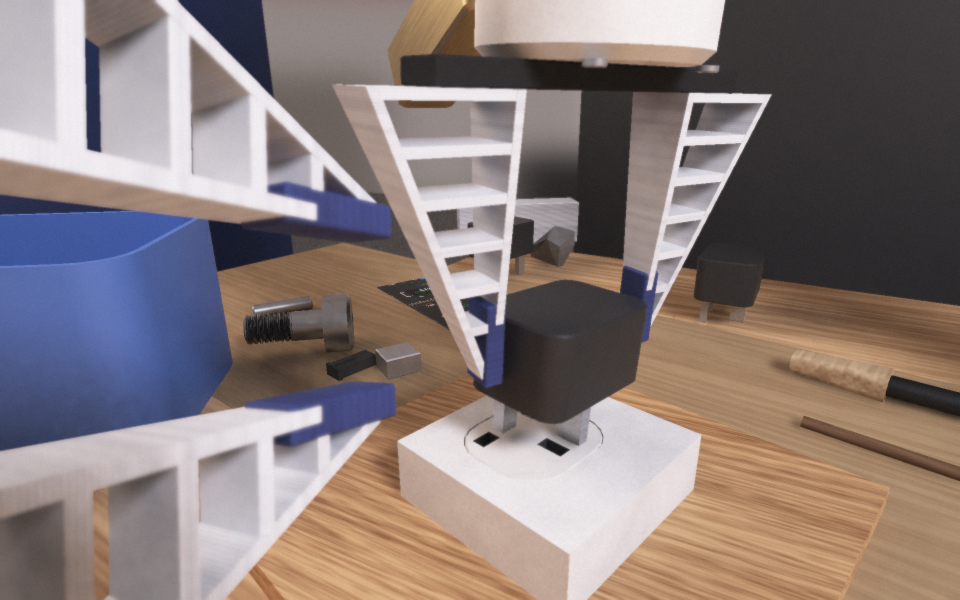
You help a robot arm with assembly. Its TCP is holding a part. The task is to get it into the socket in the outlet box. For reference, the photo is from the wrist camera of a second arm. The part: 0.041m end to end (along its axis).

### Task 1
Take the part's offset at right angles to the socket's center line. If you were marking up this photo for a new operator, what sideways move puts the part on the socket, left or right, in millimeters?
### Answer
Left, 5 mm
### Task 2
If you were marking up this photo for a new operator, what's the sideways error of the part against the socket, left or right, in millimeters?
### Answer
Right, 5 mm
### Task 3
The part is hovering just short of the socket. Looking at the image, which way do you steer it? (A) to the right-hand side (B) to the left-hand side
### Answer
B
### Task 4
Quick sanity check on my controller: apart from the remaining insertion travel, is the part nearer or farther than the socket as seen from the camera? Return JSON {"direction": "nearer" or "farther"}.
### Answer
{"direction": "farther"}
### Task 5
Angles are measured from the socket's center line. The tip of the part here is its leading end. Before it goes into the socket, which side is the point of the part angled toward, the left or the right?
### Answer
It's angled toward the left.
